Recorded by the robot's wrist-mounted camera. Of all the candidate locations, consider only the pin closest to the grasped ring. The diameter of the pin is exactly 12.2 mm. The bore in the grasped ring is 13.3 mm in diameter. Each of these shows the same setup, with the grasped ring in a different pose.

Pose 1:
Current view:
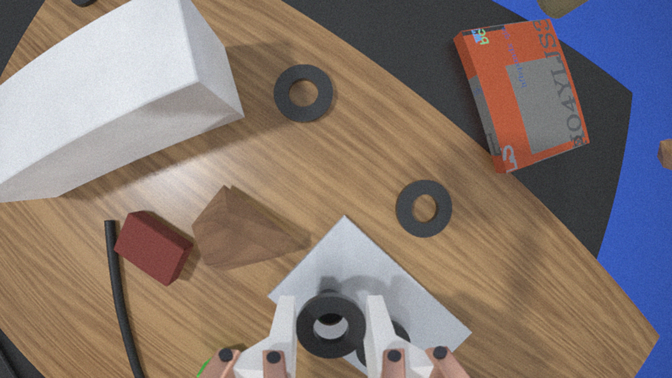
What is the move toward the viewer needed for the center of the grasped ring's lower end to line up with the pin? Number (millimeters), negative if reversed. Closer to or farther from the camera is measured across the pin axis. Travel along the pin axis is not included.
0.0
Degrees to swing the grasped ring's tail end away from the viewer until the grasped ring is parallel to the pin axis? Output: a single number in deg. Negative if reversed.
0

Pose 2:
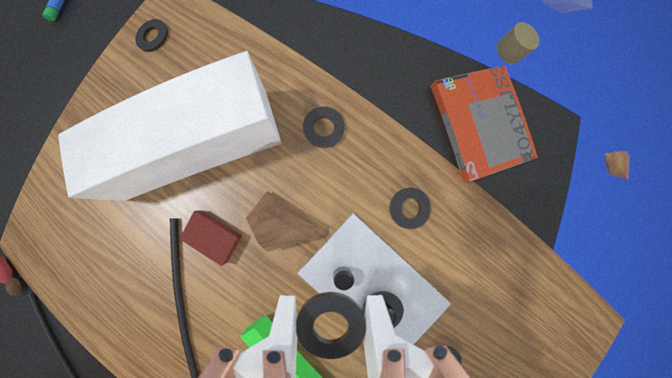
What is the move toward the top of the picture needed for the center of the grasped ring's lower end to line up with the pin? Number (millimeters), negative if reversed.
2.5
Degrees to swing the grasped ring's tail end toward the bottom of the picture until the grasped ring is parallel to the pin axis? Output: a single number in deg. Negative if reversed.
-2

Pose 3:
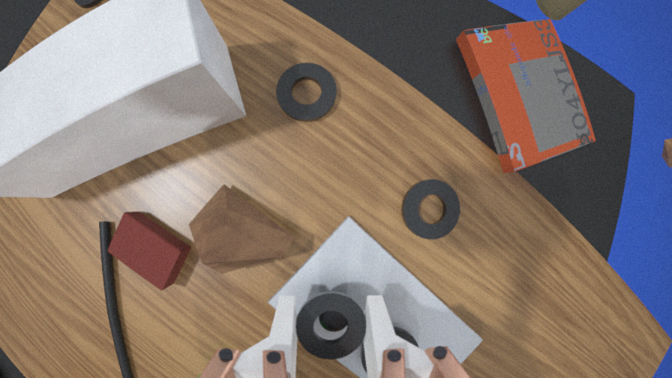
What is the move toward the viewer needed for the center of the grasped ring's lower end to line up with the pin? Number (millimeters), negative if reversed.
1.4
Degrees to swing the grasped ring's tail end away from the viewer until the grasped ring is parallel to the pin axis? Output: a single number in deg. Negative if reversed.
4
